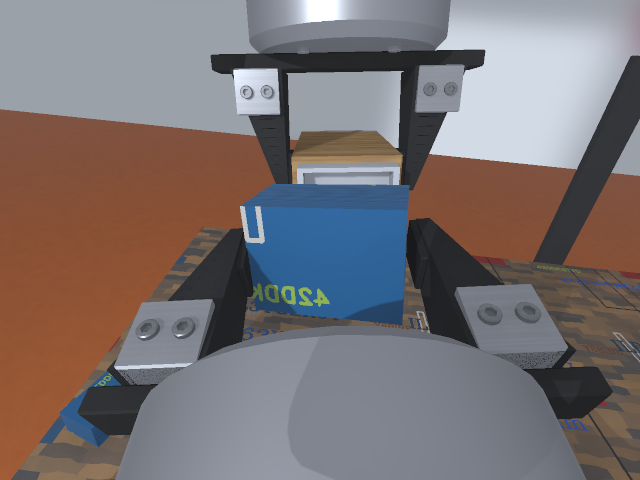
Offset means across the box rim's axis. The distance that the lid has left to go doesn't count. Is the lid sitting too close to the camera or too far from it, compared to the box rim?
Too far
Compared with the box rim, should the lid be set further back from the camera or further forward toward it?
Further forward
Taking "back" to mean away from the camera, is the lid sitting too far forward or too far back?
too far back
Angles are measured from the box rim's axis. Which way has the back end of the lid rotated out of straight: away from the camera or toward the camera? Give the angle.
Toward the camera, 3°
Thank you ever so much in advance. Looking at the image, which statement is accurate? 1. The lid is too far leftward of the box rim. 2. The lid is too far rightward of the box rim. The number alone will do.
1
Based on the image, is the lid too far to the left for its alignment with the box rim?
Yes
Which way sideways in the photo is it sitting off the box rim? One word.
left
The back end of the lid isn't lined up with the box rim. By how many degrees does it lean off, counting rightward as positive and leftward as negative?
-14°
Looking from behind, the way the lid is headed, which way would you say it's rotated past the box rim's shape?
Counterclockwise.
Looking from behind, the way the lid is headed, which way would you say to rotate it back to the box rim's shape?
Clockwise.
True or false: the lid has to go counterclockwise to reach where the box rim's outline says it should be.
False.
